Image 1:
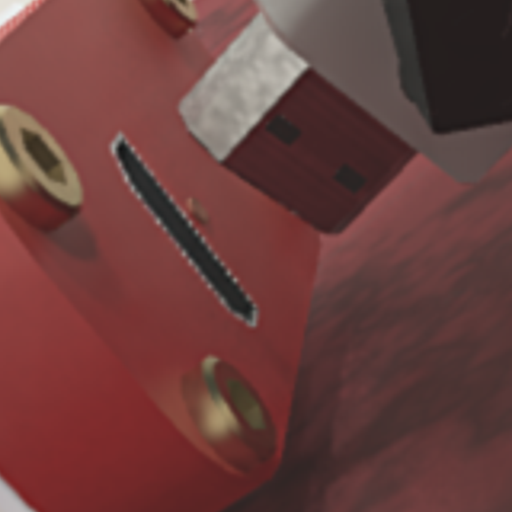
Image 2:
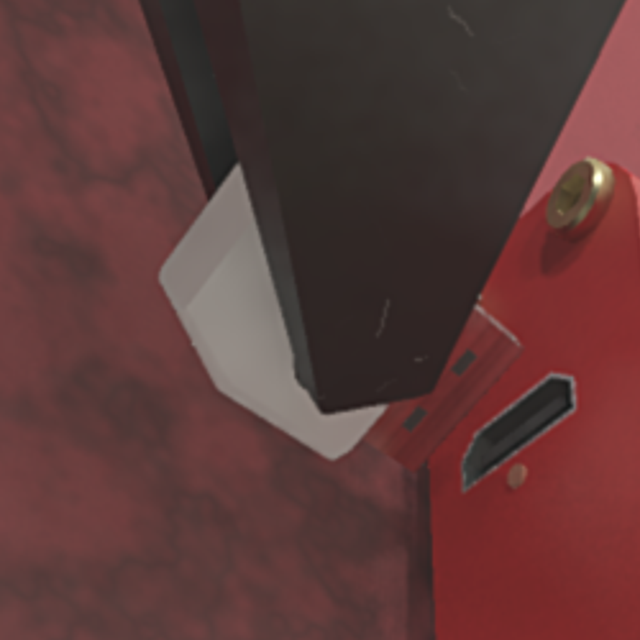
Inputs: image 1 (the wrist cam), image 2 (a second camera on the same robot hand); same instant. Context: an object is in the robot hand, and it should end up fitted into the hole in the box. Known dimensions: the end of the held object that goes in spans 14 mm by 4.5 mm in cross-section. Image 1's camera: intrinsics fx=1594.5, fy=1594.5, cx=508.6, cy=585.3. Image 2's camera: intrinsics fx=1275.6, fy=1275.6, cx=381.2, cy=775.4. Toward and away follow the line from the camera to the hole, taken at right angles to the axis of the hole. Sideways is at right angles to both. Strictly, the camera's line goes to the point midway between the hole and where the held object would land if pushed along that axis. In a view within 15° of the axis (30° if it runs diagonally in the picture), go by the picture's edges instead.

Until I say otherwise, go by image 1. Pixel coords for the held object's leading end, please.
(264, 182)
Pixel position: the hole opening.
(185, 237)
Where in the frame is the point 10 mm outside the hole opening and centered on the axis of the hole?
(305, 154)
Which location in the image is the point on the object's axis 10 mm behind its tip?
(366, 71)
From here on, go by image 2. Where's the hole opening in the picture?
(515, 428)
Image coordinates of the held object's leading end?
(459, 400)
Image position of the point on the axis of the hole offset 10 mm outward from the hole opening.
(429, 385)
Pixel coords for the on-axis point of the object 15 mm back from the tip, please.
(342, 312)
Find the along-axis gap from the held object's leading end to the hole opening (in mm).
6.6
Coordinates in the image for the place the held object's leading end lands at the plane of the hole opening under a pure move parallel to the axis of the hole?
(515, 428)
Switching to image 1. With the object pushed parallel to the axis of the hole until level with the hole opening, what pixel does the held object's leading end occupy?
(185, 236)
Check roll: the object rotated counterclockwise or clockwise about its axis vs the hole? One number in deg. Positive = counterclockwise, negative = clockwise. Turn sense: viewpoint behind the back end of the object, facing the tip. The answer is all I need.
26.5
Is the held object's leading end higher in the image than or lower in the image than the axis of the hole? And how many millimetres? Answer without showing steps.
0.0 mm
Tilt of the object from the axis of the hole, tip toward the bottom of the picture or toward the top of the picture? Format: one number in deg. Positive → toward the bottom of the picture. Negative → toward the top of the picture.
11.7
